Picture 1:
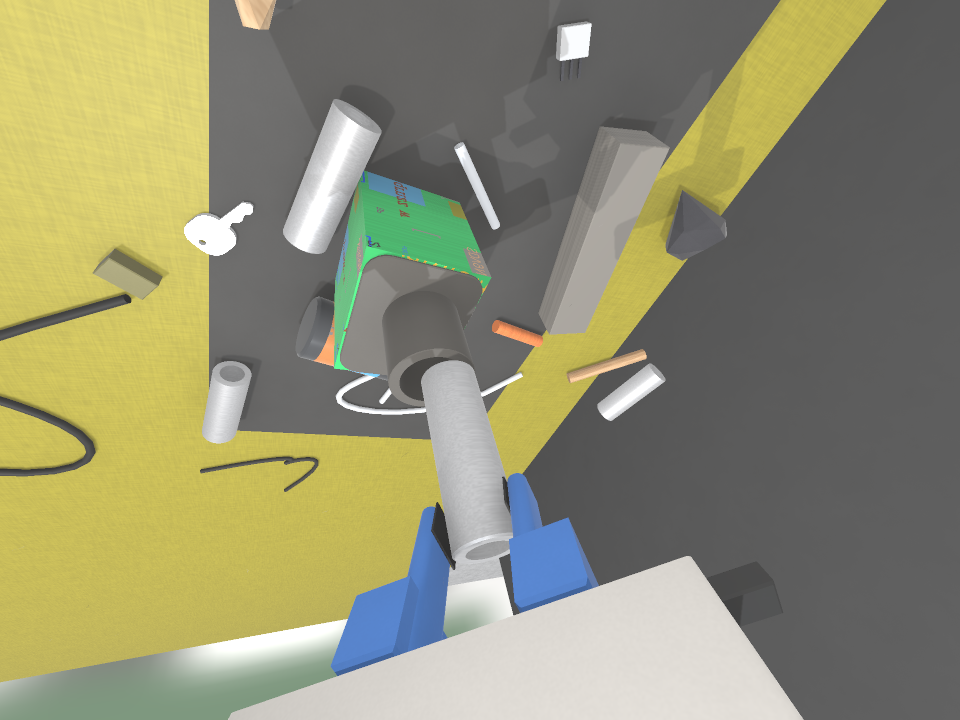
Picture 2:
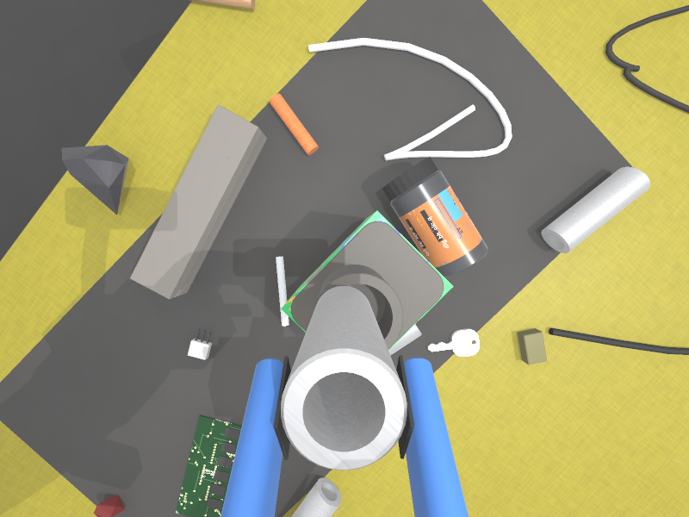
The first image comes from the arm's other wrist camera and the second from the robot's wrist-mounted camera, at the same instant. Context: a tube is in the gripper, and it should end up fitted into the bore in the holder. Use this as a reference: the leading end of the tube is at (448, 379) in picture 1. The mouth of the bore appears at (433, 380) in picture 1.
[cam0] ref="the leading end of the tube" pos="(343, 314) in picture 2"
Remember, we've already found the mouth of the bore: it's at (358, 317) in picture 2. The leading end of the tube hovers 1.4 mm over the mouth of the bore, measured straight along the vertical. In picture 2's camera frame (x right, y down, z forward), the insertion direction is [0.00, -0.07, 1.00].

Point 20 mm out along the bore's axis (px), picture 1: (439, 413)
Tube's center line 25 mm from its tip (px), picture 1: (458, 421)
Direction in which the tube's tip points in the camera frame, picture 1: [-0.23, -0.73, 0.65]
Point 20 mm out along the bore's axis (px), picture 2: (360, 330)
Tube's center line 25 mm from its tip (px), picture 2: (343, 330)
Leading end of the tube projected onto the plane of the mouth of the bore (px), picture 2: (343, 313)
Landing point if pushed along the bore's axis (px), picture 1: (447, 377)
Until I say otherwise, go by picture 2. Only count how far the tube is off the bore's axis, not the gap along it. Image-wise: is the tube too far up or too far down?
Too far up
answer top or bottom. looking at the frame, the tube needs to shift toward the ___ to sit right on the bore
bottom
